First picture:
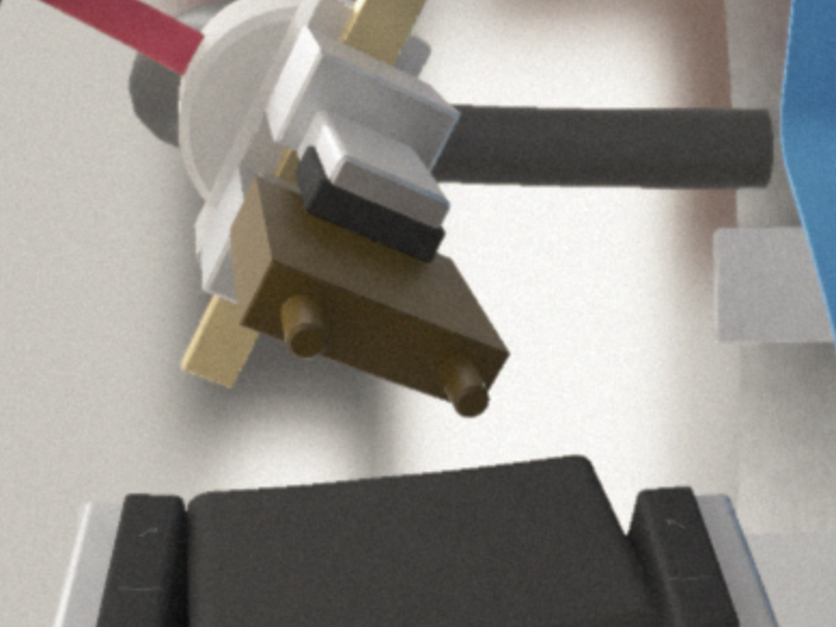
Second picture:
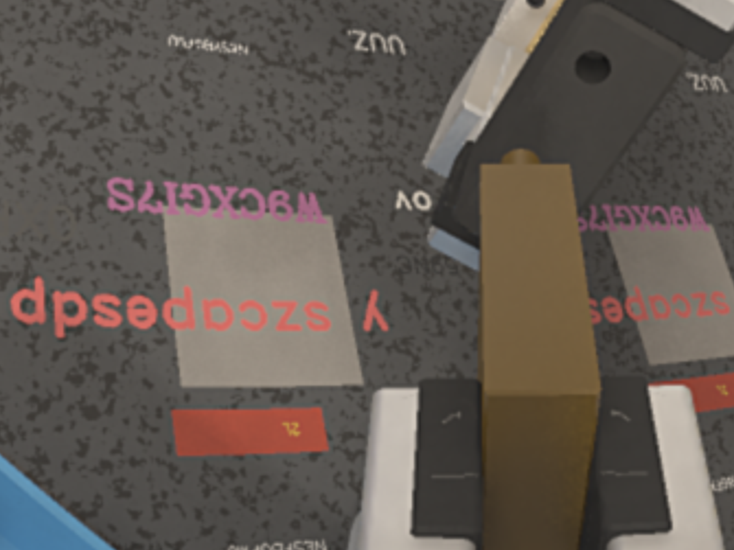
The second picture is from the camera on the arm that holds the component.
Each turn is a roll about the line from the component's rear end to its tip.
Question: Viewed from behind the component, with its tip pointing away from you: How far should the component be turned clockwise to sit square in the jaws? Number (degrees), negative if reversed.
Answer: 0
